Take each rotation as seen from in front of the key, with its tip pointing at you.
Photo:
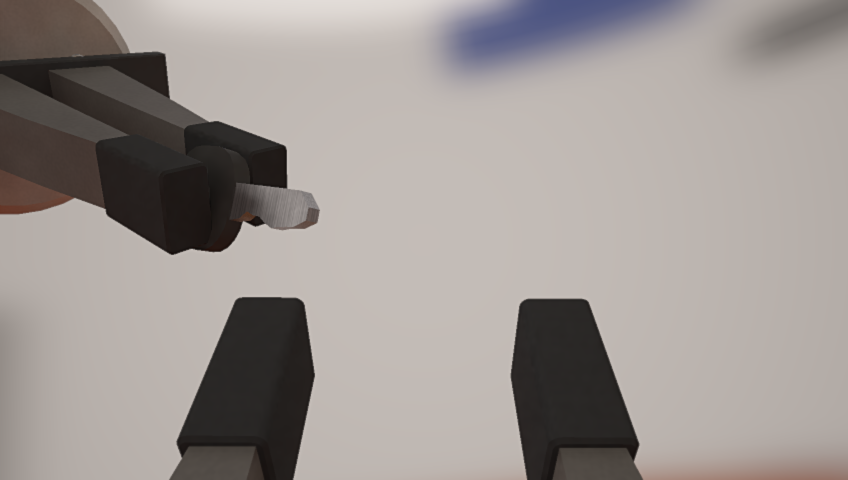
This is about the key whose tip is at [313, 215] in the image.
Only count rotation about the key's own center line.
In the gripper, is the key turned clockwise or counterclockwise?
clockwise

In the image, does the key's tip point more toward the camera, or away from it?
toward
